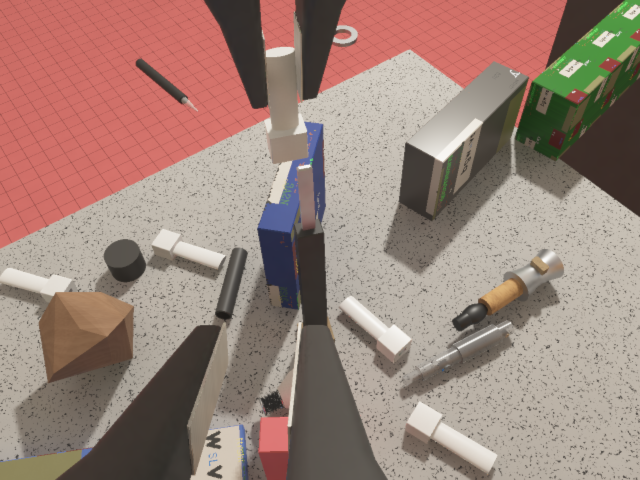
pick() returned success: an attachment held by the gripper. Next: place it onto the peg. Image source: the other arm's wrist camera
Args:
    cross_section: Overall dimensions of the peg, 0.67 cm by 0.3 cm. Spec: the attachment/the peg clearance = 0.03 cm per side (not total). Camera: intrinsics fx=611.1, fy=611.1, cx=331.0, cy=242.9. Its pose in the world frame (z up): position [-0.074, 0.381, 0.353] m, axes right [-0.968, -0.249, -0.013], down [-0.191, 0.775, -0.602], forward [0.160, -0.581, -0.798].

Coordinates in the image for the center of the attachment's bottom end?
(288, 151)
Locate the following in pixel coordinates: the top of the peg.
(304, 166)
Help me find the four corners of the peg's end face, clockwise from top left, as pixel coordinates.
(298, 166), (309, 164), (310, 166), (299, 169)
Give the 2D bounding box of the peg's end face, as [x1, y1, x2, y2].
[298, 164, 310, 169]
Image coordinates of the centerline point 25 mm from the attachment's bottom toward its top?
(283, 107)
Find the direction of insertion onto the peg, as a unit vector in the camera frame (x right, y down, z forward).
[0.01, 0.60, 0.80]
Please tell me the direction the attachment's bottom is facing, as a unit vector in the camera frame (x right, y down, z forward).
[0.01, 0.60, 0.80]
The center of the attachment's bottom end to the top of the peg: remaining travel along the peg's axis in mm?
8.3 mm
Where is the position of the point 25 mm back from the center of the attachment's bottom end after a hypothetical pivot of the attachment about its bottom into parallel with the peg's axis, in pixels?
(283, 107)
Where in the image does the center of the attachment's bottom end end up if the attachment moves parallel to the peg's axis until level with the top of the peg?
(289, 165)
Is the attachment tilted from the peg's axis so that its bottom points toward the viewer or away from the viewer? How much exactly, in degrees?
0.0°
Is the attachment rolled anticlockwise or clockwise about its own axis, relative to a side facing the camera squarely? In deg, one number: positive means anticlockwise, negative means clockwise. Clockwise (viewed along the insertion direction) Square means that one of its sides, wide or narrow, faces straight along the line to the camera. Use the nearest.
8.4
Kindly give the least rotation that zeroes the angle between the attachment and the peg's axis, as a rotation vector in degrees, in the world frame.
[0, 0, 0]
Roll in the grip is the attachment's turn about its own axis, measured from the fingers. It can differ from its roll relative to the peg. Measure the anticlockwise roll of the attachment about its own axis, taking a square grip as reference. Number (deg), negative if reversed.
0.0
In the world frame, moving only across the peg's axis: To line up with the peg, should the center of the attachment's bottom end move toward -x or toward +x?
-x
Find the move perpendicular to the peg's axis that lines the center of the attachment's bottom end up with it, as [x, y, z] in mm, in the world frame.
[-6.9, -0.6, 0.0]
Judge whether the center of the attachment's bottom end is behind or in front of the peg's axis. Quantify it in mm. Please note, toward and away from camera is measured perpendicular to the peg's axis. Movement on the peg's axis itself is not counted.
1.8 mm behind
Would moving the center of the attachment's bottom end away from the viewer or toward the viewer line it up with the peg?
toward
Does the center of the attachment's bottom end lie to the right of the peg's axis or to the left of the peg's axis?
left
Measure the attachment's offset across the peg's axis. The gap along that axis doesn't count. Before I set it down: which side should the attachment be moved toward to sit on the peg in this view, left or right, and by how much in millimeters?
Right, 6.7 millimeters
